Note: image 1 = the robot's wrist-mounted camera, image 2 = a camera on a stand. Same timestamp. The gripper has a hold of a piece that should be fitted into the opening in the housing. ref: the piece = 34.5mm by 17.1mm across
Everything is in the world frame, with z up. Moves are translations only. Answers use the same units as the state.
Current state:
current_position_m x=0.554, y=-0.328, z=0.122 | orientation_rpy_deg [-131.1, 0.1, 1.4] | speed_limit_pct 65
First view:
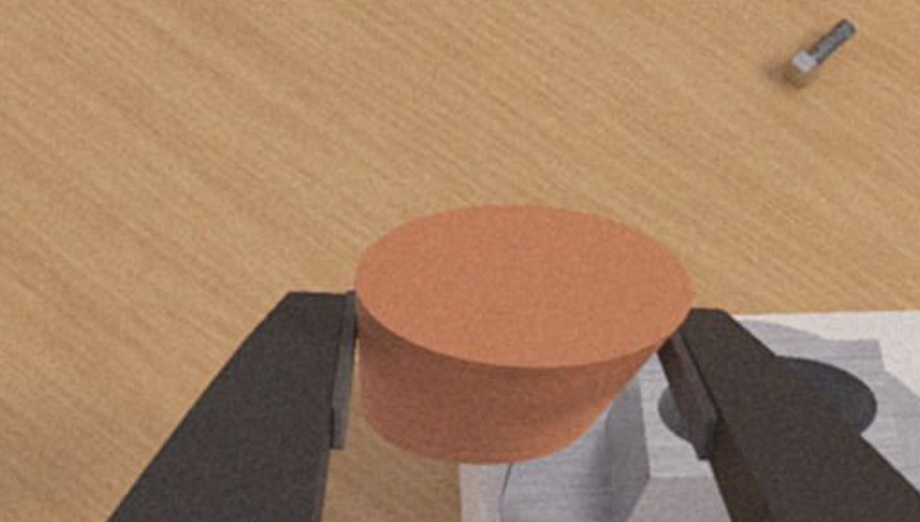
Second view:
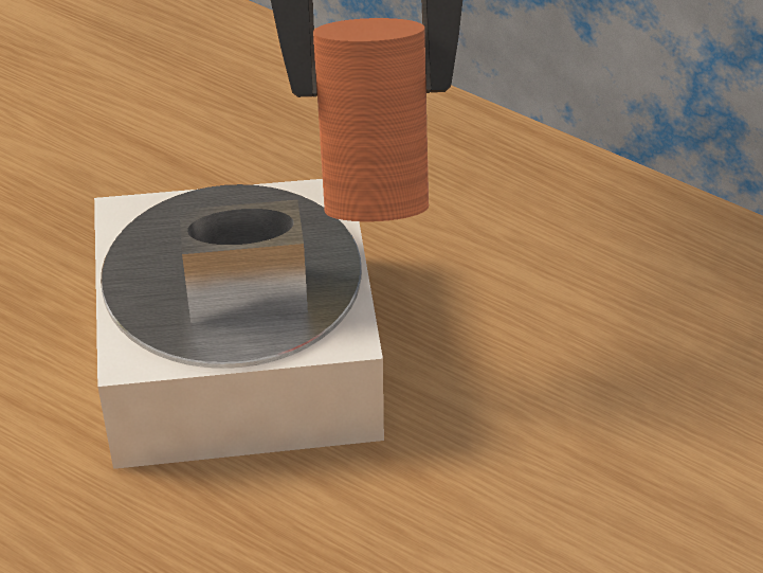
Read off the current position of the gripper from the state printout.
x=0.554, y=-0.328, z=0.122
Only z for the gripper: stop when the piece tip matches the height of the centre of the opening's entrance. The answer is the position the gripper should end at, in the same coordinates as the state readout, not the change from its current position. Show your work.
Now at x=0.554, y=-0.328, z=0.122
Move by x=0.000, y=0.000, z=-0.003
x: 0.554 + 0.000 = 0.554
y: -0.328 + 0.000 = -0.328
z: 0.122 - 0.003 = 0.119
Final answer: x=0.554, y=-0.328, z=0.119
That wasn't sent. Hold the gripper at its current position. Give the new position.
x=0.554, y=-0.328, z=0.122
